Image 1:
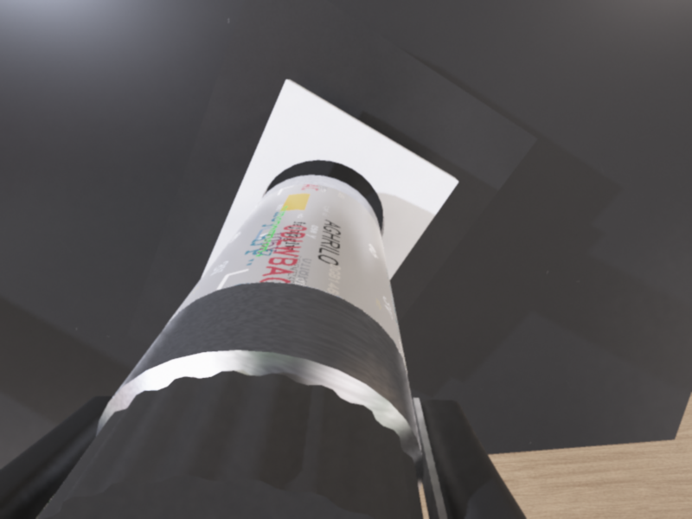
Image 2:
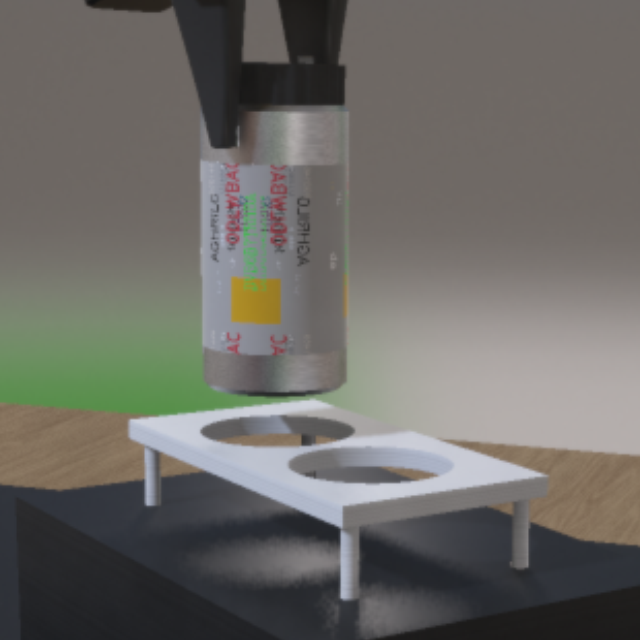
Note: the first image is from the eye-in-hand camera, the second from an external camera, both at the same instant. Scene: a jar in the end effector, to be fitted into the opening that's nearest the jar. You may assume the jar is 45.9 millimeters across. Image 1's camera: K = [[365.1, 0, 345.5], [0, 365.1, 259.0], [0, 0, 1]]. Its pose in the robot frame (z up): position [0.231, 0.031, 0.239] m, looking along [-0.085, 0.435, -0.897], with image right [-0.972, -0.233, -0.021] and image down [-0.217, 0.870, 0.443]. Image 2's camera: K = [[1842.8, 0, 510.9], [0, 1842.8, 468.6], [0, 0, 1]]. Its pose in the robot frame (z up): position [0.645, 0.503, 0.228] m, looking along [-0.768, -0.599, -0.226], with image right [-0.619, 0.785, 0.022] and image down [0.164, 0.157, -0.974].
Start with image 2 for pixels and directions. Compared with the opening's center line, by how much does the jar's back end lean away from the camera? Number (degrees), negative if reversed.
0
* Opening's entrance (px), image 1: (321,223)
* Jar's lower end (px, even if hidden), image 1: (315,238)
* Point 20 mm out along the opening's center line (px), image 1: (316,244)
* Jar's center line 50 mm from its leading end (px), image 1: (296,321)
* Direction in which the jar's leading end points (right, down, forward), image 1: [0.01, -0.44, 0.90]
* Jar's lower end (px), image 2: (275,385)
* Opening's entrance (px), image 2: (277,430)
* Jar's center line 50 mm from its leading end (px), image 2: (275,229)
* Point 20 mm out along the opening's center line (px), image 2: (277,369)
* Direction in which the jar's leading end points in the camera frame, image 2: [-0.03, 0.98, 0.22]
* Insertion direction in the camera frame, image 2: [-0.02, 0.97, 0.23]
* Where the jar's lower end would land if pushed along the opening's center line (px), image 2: (275,430)
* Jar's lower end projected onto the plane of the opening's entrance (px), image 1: (319,223)
